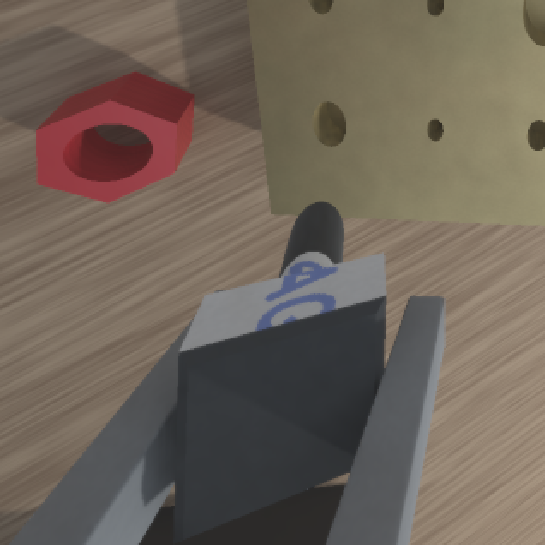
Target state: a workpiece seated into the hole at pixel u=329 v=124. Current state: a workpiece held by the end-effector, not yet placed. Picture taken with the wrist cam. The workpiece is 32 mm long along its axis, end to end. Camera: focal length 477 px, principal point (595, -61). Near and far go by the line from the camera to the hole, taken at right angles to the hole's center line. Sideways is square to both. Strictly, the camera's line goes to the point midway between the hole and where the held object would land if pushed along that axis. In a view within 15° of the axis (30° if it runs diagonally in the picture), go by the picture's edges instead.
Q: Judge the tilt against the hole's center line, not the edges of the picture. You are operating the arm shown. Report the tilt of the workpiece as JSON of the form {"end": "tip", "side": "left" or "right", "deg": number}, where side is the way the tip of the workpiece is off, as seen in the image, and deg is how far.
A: {"end": "tip", "side": "left", "deg": 10}

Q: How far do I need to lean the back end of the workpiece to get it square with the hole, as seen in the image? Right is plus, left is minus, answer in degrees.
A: -10°

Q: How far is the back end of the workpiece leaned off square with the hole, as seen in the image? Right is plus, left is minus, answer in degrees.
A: 10°

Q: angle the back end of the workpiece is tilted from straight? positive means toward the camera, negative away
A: +26°

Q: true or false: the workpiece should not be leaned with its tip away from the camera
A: true

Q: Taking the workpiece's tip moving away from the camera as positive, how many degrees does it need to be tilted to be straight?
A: -26°

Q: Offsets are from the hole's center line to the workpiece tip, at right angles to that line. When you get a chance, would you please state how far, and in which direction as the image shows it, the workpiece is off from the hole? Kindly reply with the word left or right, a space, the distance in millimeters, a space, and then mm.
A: right 11.1 mm

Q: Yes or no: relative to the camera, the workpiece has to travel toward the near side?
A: No

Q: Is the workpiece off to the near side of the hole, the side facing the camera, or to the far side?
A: near
